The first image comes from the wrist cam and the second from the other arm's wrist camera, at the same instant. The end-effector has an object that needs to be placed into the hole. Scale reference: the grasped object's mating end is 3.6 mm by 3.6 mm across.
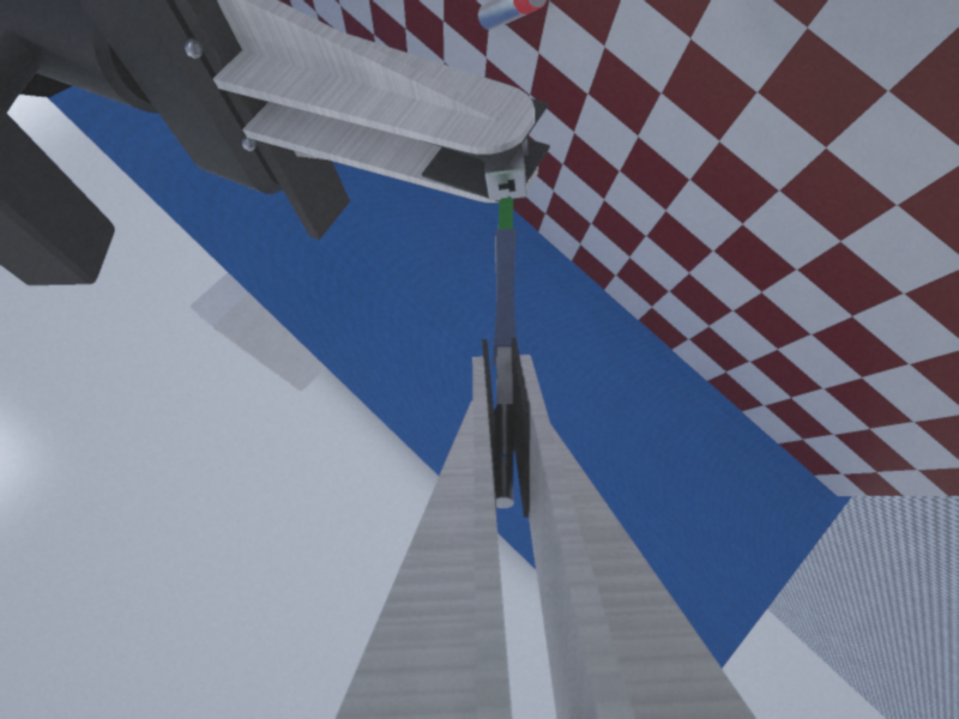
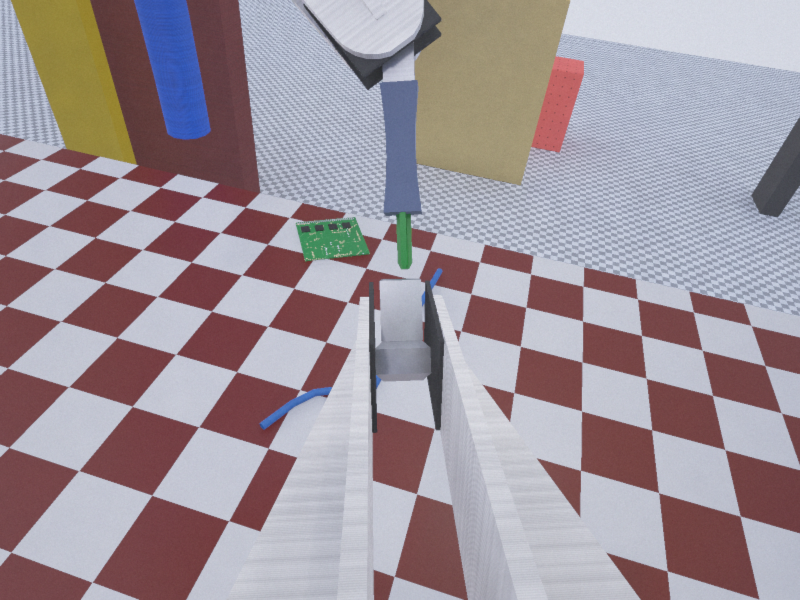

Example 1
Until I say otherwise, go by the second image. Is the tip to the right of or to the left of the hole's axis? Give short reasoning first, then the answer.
Tip at [404, 269], hole at [399, 280]
Gap along the axis ≈ 2.8 mm
Pushed straight in, it lands at [405, 280]
Its miss has a component of 5.7 px to the right
Scale that way ≈ 4.08 px/mm
Offset = 5.7 / 4.08 = 1.4 mm
Answer: Right
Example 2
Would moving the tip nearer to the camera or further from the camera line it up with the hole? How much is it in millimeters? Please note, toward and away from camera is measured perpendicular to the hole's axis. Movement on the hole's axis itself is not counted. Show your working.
The second image: tip at [404, 269], hole at [399, 280]
The first image: tip at [505, 198], hole at [506, 186]
Let g be the gap along the axis, d the offset away from the second image's camera, and s the offset to the right in the second image
s ≈ 1.4 mm
In the second image it looks 2.9 mm out along the axis: 0.99 g - 0.11 d = 2.9
In the first image it looks -0.5 mm across the axis (right is positive): 1.0 d - 0.02 s = -0.5
Solving: g = 2.9 mm, d = -0.5 mm
Answer: Further, 0.5 mm
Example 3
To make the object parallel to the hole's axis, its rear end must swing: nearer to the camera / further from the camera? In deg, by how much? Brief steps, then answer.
Tip at [404, 269]
50 mm back along its center line: [398, 66]
If it were straight, that would be at [398, 72]
The difference has a component of 7.2 px nearer to the camera
At about 2.11 px/mm, that's 7.2 / 2.11 = 3.4 mm
Its rear end leans asin(3.4 / 50) = 4° that way, so its tip points further from the camera
Answer: Further, 4°
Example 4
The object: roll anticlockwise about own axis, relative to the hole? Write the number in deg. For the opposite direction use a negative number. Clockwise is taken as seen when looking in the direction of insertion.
-8
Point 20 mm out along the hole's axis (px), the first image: [512, 248]
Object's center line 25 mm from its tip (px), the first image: [505, 279]
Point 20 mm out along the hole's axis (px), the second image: [397, 201]
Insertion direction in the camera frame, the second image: [0.03, 1.00, -0.08]
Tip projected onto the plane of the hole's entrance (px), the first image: [505, 190]
